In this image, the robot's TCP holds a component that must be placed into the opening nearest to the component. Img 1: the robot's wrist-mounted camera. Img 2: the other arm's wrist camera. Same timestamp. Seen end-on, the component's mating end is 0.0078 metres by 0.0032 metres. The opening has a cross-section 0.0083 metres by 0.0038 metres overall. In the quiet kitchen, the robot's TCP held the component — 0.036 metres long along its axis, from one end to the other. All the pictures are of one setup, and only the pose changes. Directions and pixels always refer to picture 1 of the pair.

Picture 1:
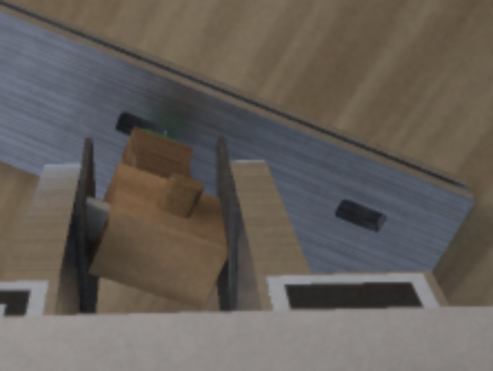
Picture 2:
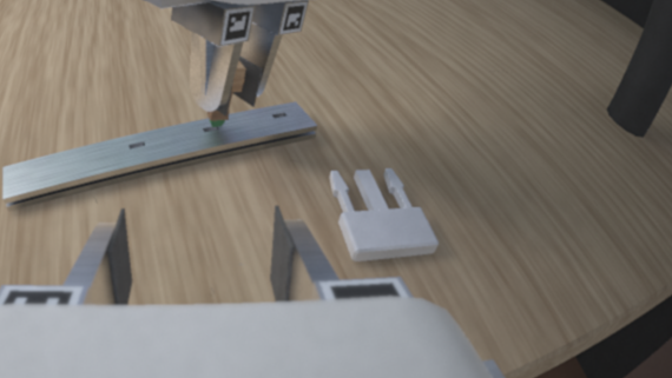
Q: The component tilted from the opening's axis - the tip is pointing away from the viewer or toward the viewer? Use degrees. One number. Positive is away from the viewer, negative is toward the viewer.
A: -1.0

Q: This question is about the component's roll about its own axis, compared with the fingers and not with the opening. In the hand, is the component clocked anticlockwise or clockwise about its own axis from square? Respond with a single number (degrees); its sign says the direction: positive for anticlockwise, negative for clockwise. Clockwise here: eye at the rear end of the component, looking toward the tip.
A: -22.9

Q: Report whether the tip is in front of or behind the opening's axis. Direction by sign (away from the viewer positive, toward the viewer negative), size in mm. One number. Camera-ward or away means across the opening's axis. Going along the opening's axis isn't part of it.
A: 0.0
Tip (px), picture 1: [156, 138]

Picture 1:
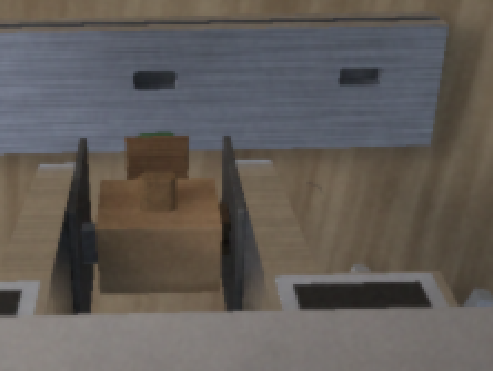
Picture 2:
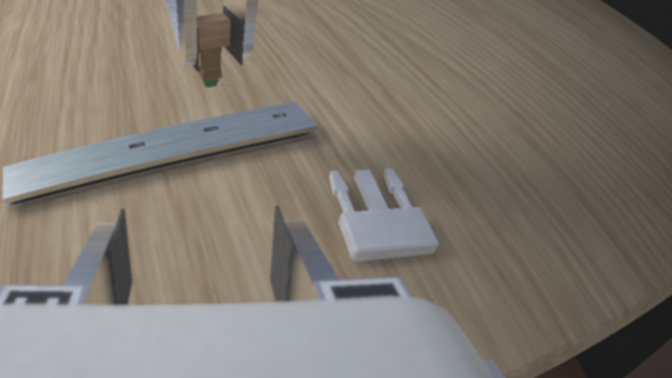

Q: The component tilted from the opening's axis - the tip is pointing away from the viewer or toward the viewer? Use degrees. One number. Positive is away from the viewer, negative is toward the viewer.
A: 0.0

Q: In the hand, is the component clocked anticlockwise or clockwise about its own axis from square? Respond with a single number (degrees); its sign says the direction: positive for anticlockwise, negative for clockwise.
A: 0.0

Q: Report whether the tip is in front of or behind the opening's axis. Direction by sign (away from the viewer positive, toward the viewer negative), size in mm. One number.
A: 0.0
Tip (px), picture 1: [156, 138]

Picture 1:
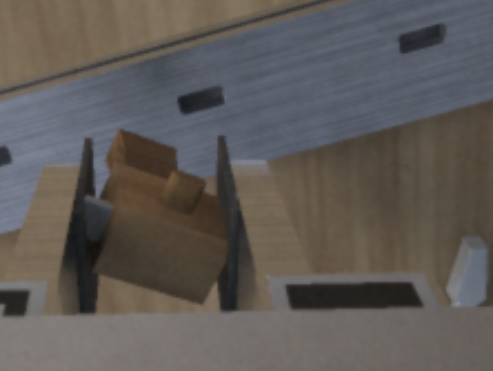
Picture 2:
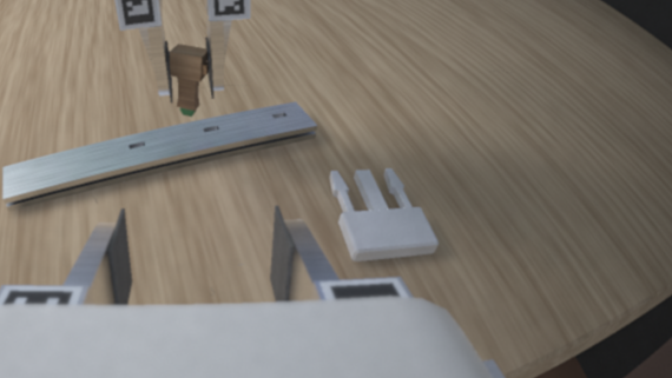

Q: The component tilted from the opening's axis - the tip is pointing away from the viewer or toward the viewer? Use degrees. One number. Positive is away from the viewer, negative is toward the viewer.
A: 0.1

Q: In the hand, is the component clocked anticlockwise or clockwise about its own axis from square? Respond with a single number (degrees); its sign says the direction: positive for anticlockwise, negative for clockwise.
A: -24.7

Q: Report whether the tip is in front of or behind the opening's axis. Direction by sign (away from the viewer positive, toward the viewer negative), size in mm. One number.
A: 0.4
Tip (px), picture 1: [137, 140]

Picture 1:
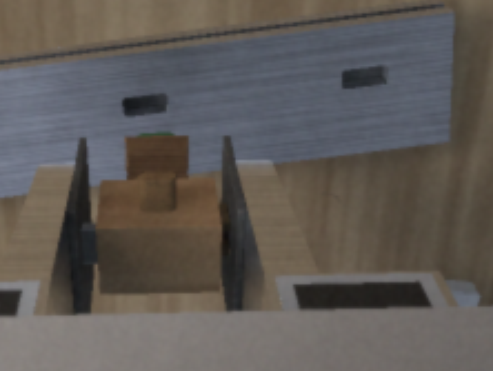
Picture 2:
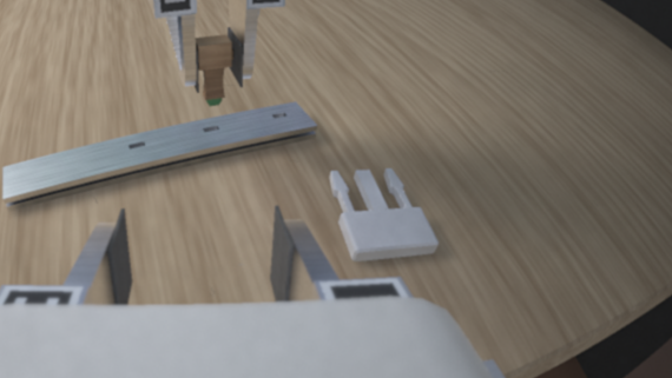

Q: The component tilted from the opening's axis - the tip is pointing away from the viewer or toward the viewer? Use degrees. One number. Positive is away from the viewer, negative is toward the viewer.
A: -0.1

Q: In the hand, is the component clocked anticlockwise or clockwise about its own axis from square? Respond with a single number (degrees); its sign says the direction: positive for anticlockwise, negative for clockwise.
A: 0.0

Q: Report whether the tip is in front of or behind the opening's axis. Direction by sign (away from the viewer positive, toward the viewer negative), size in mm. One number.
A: -0.2
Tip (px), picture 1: [156, 138]
